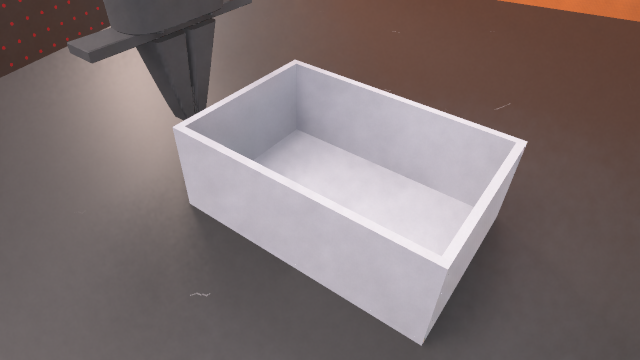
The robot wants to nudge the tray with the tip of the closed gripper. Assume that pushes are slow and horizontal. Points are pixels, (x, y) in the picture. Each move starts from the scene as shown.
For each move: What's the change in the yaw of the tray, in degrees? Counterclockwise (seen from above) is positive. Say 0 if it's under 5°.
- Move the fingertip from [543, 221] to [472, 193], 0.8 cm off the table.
8
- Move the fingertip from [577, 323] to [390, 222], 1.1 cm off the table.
0
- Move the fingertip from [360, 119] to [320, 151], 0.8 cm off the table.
18
